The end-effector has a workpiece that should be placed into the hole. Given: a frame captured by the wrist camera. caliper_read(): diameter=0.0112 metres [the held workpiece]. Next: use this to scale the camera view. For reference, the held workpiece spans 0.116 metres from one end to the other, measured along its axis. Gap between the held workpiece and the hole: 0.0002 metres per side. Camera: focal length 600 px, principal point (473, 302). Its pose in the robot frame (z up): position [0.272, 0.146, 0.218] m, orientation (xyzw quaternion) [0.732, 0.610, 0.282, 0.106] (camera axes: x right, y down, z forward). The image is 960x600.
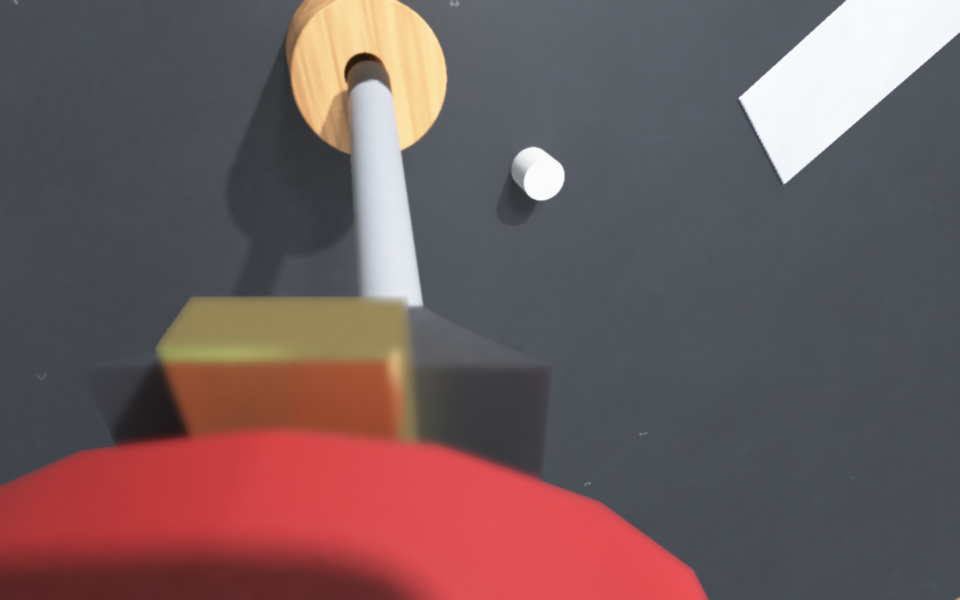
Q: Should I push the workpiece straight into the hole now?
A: Not yet. Tilt the workpiece's rear end 6° right and 17° up in the image, pivoting on its leading end. Then slide it straight in.

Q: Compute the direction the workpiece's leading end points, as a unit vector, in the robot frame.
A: [-0.28, 0.14, -0.95]

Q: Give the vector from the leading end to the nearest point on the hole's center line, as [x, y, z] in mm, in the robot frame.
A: [0.0, 0.0, 0.0]

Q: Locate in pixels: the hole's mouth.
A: (365, 75)

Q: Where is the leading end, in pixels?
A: (368, 79)

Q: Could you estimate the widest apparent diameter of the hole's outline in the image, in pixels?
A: 45

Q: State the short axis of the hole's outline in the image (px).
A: 42

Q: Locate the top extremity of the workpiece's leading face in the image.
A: (367, 62)

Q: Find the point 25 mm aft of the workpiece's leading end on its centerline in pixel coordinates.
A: (373, 132)

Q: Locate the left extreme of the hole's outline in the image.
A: (344, 76)

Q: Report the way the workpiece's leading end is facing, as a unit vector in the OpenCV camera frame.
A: [-0.16, -0.74, 0.65]

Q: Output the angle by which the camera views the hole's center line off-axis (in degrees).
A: 13

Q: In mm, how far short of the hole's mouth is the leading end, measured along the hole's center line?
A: Unclear when looking along the axis: about 0 to 11 mm. A side view would help.

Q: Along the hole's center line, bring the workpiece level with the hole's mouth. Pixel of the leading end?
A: (365, 75)

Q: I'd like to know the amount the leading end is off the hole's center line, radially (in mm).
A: 0.0
